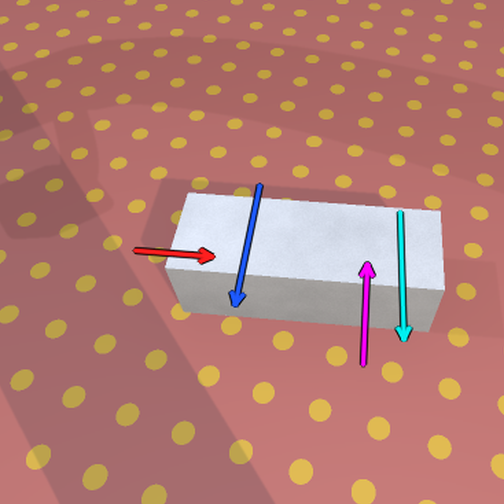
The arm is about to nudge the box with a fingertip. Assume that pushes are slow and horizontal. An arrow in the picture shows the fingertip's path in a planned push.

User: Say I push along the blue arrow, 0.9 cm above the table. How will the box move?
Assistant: It slides, and turns counterclockwise by about 35° (seen from above).
